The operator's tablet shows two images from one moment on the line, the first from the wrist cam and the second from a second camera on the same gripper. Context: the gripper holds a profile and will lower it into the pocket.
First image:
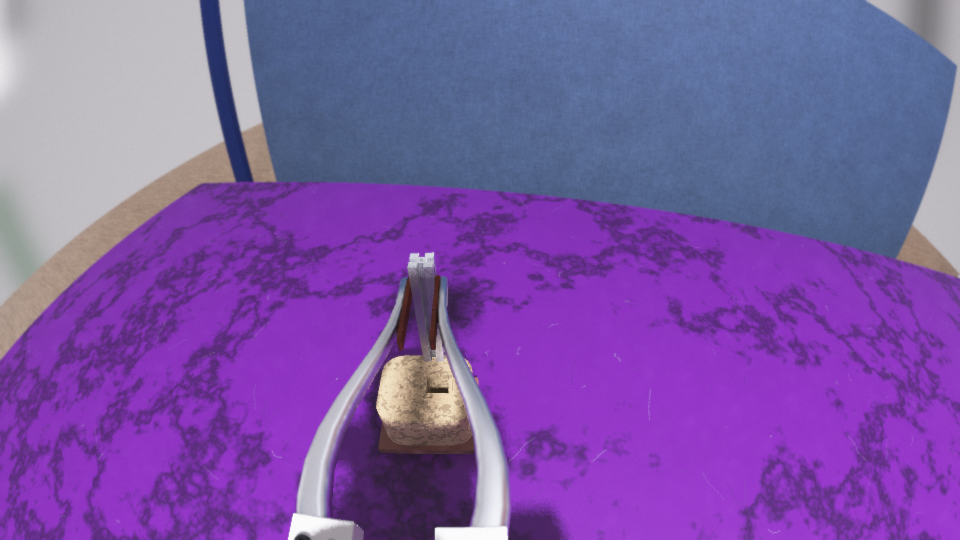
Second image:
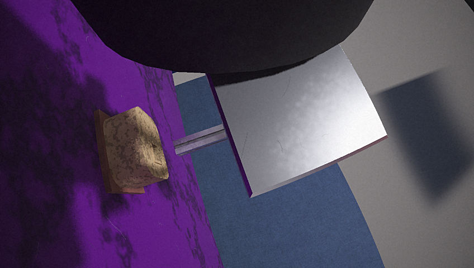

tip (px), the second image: (176,149)
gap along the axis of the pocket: 12 mm
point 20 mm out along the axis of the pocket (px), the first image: (433,359)

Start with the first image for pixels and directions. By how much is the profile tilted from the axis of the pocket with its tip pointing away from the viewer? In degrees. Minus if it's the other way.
0.0

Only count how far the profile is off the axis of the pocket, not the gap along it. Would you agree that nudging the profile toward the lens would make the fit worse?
No

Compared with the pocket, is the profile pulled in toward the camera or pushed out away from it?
Pushed out
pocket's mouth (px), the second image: (156,152)
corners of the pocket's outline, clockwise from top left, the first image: (427,375), (448,375), (448,392), (426,393)
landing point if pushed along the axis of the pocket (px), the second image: (161,154)
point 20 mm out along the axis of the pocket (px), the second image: (183,143)
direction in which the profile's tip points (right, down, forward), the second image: [-0.94, 0.32, -0.07]
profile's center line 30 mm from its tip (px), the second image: (215,135)
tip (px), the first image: (434,353)
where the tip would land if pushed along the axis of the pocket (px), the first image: (437,368)
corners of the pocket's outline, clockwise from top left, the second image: (151,143), (157,146), (161,161), (155,159)
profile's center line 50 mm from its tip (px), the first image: (423,274)

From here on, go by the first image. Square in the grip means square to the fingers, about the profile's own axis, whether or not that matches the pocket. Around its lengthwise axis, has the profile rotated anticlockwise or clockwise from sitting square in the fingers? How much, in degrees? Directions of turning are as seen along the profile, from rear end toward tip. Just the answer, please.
0.0°
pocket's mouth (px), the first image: (437,384)
